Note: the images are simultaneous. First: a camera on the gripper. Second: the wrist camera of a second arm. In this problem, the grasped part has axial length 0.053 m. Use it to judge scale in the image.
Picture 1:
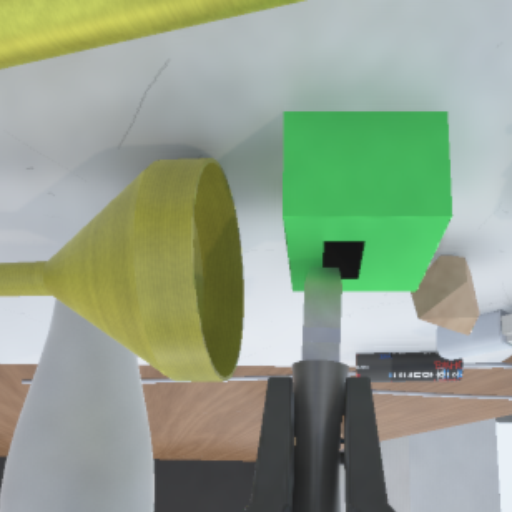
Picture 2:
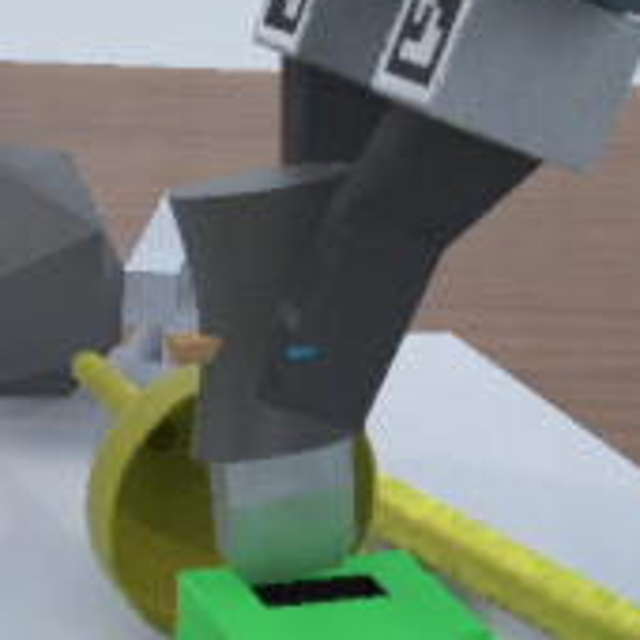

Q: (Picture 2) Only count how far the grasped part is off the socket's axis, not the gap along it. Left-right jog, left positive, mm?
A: -4.6 mm

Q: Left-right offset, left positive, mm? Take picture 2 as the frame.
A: 4.6 mm

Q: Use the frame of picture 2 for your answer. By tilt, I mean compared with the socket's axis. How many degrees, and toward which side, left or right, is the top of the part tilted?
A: 7 degrees, left

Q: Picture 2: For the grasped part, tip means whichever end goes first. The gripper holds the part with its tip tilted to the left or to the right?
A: The tip is tilted to the right.

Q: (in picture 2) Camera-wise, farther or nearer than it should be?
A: Farther

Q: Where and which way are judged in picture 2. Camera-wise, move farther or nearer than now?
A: Nearer
